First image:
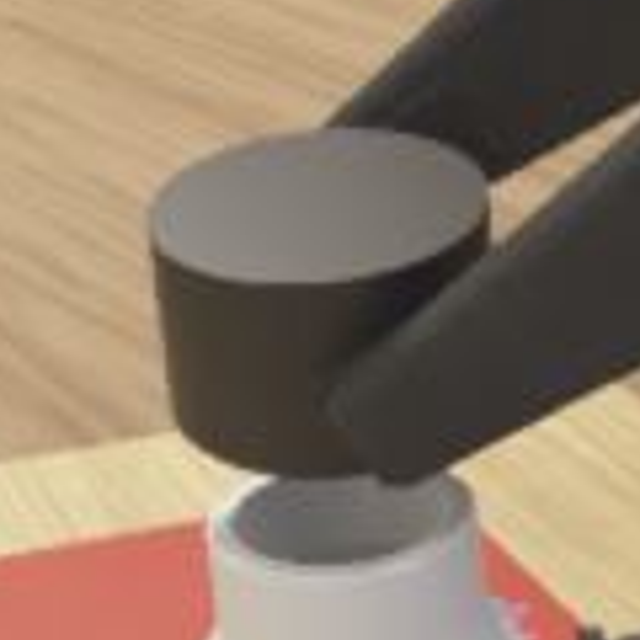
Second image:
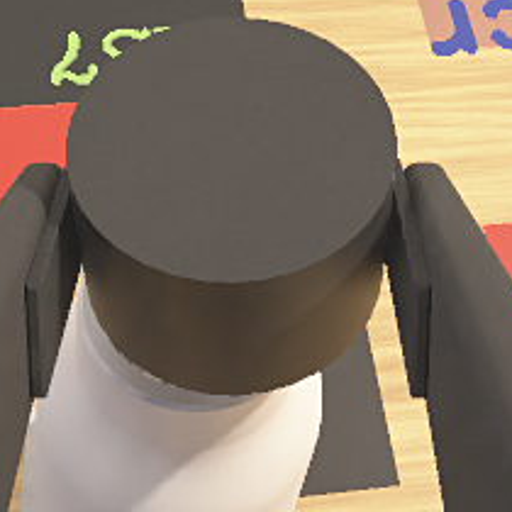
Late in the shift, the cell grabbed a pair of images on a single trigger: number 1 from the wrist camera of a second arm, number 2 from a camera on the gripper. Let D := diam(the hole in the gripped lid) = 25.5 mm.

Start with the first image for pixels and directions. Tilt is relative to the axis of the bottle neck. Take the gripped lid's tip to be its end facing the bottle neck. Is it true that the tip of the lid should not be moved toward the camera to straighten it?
No
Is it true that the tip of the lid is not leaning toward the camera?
Yes
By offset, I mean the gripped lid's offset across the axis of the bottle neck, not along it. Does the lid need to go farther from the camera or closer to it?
Closer to the camera, by 3.3 mm.
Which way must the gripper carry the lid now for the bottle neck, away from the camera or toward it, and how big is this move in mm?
Toward the camera, 3.3 mm.
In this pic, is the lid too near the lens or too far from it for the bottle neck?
Too far
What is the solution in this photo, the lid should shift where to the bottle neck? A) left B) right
A
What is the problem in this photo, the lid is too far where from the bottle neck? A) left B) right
B
